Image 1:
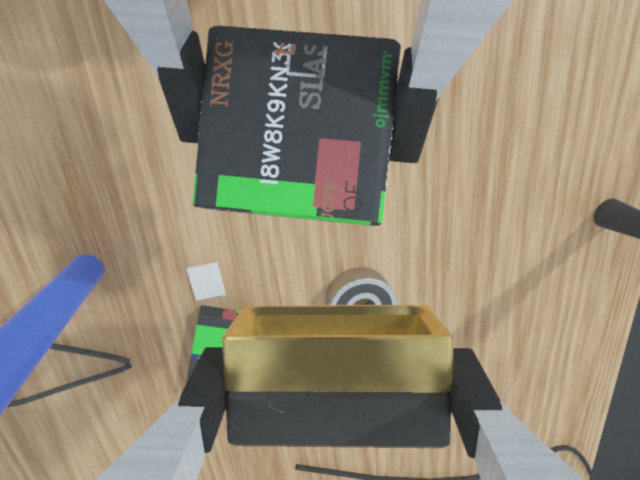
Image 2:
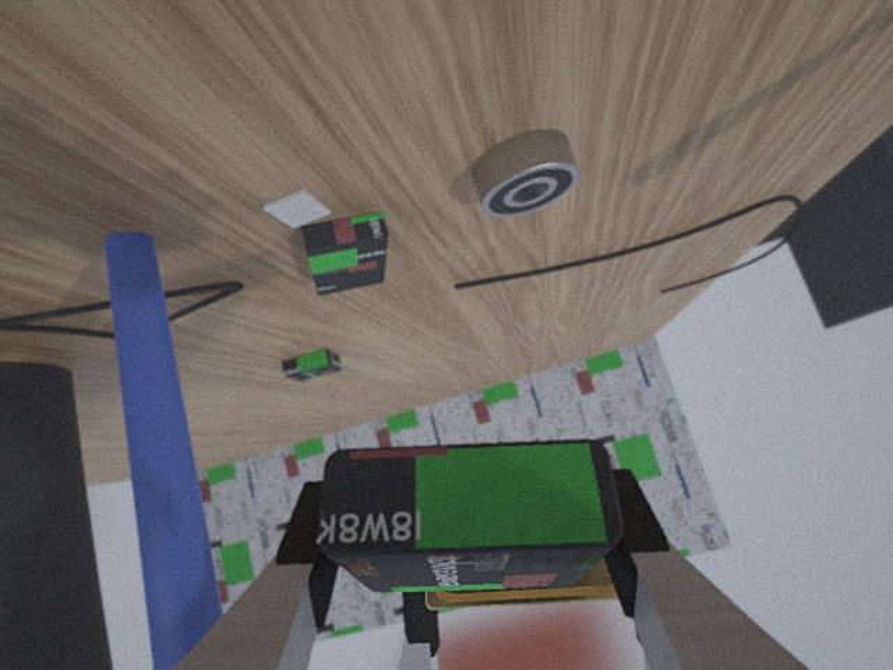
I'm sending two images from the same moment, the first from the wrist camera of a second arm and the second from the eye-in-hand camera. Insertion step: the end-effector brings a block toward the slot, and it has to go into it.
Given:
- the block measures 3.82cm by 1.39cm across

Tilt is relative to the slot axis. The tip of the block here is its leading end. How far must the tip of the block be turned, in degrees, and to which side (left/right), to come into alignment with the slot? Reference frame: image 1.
7 degrees, right
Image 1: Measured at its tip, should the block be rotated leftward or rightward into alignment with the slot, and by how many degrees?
Rightward, 7°
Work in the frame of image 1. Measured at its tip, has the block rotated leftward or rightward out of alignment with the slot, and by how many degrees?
Leftward, 7°
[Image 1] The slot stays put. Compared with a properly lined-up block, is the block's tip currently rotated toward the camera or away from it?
The tip is rotated 6° toward the camera.
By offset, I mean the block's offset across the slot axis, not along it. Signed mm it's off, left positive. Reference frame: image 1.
9.6 mm
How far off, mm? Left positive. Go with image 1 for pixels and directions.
9.6 mm
